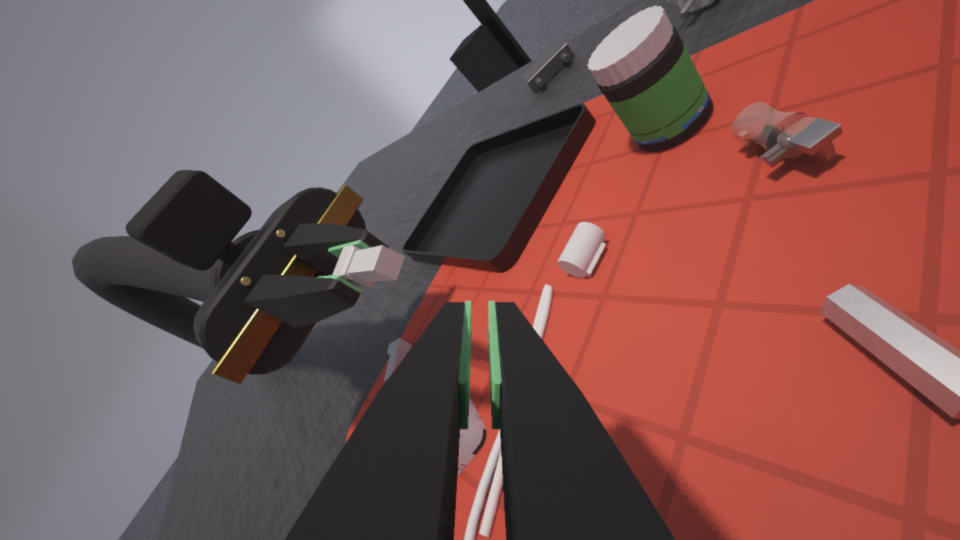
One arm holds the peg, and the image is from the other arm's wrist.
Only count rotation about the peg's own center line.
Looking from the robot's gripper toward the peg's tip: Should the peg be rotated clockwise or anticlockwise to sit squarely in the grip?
Anticlockwise
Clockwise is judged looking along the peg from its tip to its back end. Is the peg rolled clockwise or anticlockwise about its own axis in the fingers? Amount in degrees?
Anticlockwise, 11 degrees
